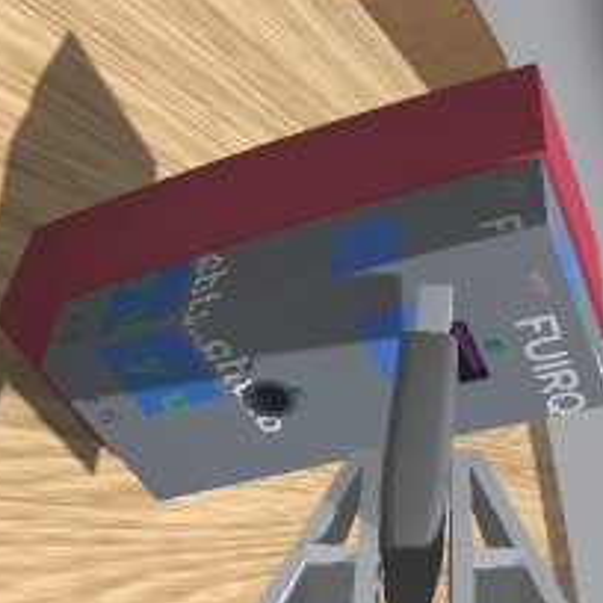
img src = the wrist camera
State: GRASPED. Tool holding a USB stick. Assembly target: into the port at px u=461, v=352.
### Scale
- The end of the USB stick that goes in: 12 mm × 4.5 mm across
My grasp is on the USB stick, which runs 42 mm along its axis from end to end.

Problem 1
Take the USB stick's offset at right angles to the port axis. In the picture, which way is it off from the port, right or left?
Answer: left
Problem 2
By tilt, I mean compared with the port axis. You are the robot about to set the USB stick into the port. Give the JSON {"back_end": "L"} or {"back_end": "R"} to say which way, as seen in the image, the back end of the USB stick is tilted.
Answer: {"back_end": "L"}
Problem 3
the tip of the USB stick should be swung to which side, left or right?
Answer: left
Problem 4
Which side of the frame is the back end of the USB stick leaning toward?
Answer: Left
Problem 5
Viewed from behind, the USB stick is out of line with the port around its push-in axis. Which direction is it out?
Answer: Clockwise
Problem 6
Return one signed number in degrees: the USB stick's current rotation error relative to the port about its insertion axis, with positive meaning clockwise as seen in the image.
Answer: 21
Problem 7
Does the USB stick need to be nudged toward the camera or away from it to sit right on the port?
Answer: Away from it
